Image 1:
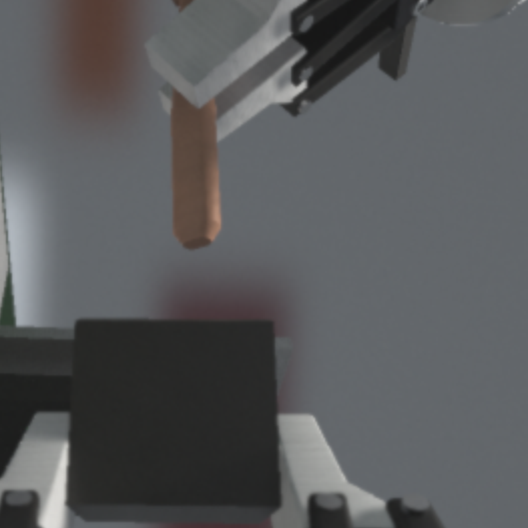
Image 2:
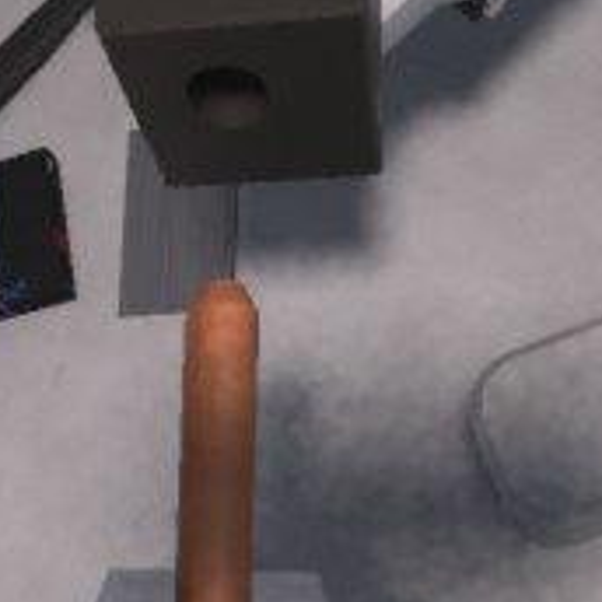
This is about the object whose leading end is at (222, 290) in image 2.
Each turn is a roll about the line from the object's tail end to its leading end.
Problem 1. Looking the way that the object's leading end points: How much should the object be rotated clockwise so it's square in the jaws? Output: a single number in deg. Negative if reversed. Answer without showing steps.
-19

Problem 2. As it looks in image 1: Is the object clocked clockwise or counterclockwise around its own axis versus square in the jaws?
counterclockwise

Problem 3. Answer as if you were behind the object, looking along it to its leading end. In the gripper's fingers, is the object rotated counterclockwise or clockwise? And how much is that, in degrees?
clockwise, 19 degrees

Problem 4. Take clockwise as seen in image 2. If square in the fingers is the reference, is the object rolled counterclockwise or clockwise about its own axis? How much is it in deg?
clockwise, 19 degrees

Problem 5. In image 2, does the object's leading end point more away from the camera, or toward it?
away
